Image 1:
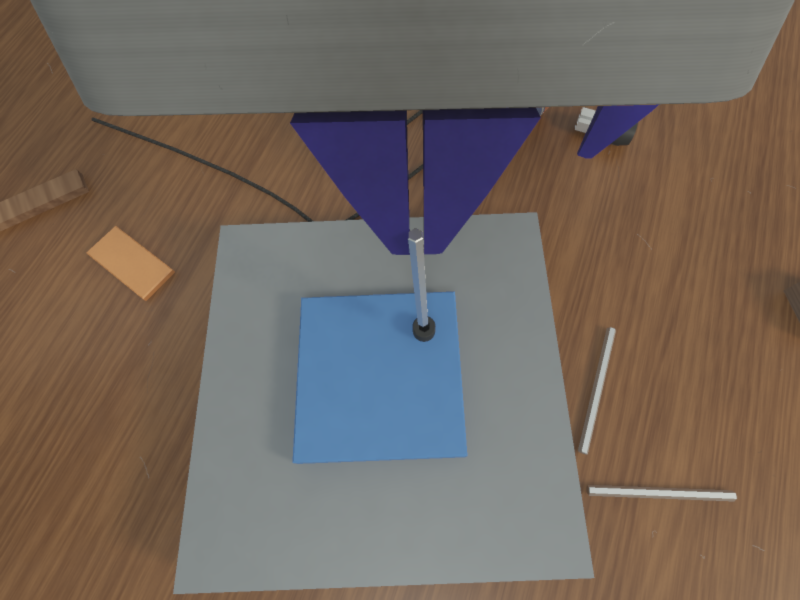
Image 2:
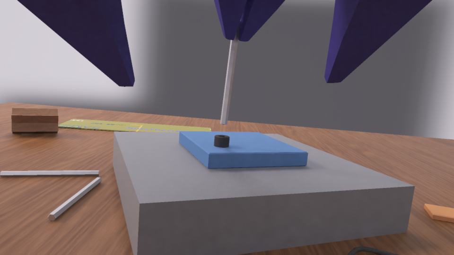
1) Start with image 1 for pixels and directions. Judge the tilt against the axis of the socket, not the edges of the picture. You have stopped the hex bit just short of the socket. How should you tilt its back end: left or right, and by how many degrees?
Right, 2°

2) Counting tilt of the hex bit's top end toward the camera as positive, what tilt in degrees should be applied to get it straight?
2°

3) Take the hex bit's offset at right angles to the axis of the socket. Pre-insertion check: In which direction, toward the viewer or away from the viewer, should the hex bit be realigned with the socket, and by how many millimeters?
Away from the viewer, 0.7 mm

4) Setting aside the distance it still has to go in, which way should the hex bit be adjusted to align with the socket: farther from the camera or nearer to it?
Farther
